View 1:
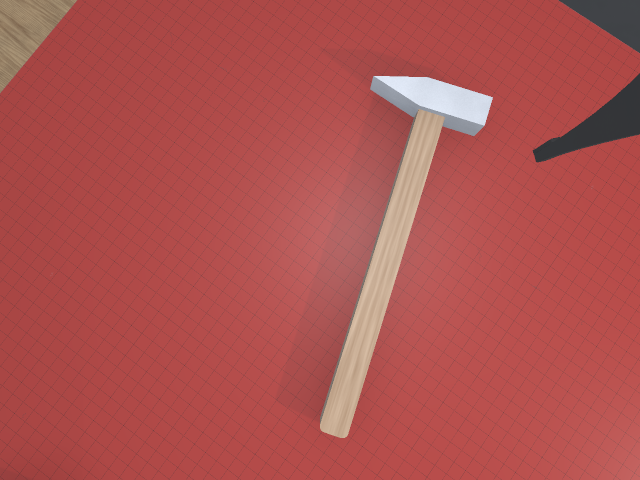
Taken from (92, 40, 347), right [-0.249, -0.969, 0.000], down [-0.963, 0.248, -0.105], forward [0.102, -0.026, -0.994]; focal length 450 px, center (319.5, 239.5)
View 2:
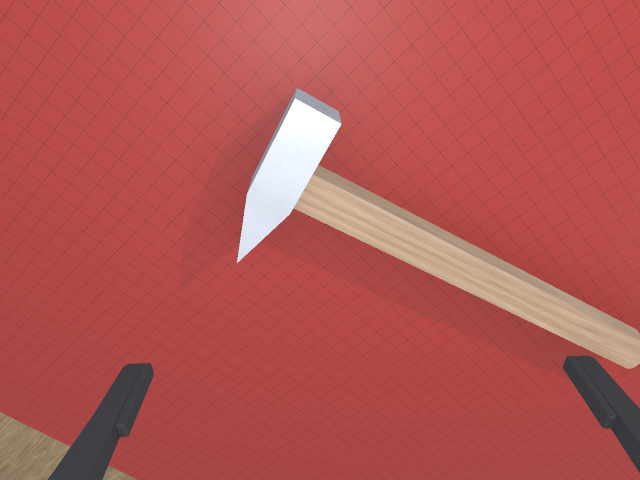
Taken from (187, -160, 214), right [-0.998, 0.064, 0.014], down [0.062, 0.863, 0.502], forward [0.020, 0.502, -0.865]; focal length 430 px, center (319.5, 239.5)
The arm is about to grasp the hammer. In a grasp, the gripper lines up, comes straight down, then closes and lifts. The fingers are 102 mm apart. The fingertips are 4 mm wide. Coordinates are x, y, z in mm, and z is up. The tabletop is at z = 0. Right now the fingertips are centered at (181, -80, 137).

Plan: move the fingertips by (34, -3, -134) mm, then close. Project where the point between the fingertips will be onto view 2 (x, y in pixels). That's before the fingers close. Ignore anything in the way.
(269, 167)

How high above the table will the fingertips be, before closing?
3 mm

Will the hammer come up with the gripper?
Yes.

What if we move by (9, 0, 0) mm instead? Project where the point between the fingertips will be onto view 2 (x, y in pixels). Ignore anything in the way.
(323, 366)

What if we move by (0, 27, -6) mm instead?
(358, 416)

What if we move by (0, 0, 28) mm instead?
(372, 473)

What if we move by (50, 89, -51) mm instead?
(243, 426)

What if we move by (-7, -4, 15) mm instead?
(400, 400)

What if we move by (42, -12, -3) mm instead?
(182, 328)

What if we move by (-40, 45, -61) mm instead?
(441, 326)
